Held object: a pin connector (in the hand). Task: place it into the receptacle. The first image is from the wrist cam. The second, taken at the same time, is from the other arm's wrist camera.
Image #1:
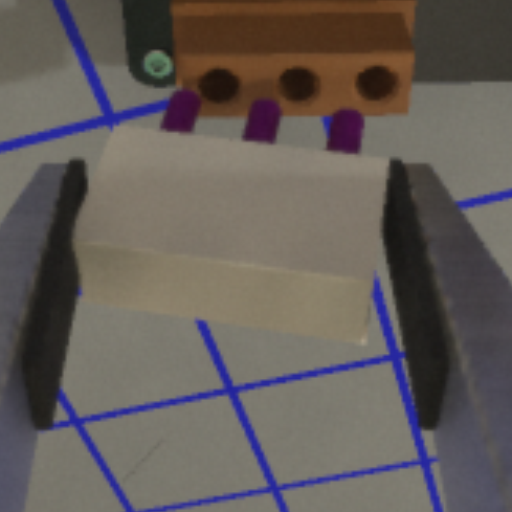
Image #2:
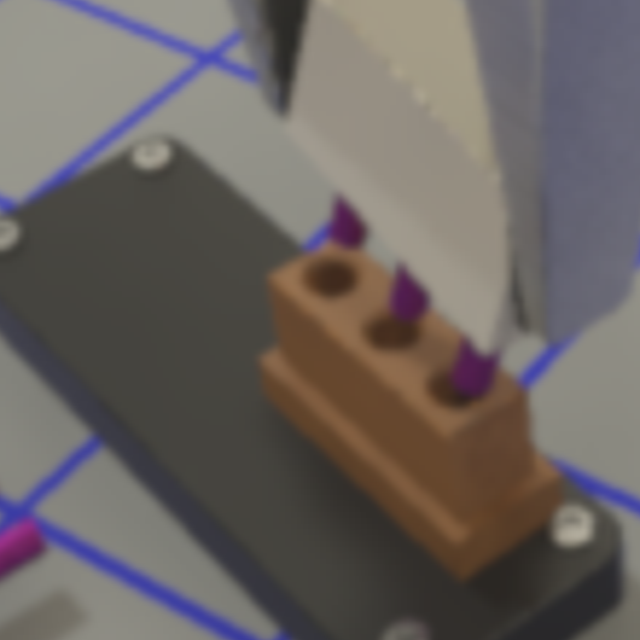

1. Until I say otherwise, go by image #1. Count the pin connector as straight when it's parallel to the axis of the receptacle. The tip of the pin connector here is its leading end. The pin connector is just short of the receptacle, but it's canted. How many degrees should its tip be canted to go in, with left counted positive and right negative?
+12°
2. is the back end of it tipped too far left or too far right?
left
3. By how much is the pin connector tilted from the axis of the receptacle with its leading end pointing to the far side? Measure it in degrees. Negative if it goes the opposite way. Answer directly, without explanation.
-10
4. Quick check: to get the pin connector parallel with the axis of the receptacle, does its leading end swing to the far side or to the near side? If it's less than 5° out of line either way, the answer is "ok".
far side
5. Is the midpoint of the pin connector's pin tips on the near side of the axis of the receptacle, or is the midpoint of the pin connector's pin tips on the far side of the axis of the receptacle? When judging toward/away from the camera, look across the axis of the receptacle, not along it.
near side
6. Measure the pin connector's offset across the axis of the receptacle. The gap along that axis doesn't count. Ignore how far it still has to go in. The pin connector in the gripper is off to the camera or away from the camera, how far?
To the camera, 1 mm.
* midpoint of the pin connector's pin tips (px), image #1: (266, 110)
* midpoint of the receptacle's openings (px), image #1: (297, 87)
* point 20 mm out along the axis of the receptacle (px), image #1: (304, 161)
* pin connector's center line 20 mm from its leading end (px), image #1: (240, 211)
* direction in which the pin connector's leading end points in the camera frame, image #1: [0.19, -0.74, 0.65]
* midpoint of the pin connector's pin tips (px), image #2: (408, 304)
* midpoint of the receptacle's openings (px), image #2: (393, 328)
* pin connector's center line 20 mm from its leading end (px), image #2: (442, 173)
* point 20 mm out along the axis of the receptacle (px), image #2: (375, 196)
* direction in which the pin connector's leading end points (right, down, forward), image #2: [-0.24, 0.77, 0.59]
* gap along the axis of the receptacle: 8 mm
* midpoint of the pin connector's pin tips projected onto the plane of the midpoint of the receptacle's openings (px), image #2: (415, 354)
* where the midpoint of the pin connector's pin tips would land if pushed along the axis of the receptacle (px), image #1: (264, 83)
